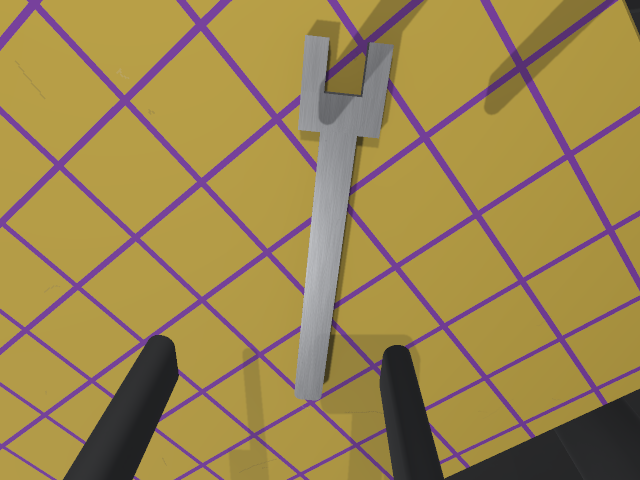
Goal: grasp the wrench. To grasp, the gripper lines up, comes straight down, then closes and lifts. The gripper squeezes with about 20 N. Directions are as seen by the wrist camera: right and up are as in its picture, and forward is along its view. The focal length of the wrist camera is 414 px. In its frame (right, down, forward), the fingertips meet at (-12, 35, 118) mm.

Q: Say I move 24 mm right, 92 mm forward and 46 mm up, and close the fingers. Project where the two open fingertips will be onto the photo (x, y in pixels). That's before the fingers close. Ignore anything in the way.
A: (287, 216) and (401, 221)

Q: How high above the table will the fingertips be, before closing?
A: 4 mm

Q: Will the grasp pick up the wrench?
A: Yes.
